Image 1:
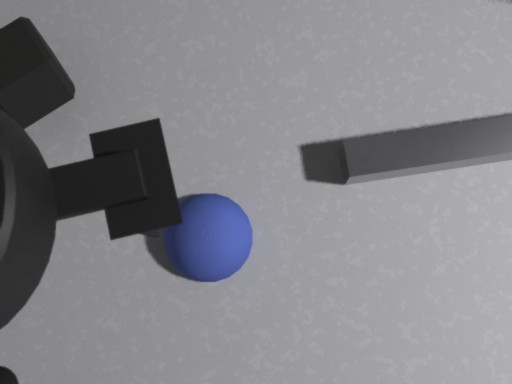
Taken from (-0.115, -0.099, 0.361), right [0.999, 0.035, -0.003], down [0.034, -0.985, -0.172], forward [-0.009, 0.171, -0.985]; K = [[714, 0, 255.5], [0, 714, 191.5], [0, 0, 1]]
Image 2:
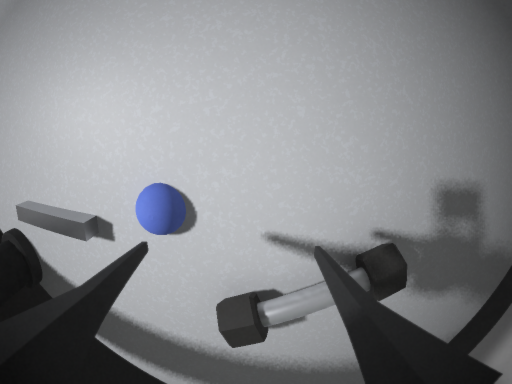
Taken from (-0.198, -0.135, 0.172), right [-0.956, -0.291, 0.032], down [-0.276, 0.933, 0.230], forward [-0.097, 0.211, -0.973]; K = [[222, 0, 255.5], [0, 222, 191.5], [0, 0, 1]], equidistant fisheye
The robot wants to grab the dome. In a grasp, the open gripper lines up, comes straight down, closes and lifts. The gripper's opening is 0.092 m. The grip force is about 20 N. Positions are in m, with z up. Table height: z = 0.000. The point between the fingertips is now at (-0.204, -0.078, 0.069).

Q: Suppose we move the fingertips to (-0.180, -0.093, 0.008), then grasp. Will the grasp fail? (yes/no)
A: yes
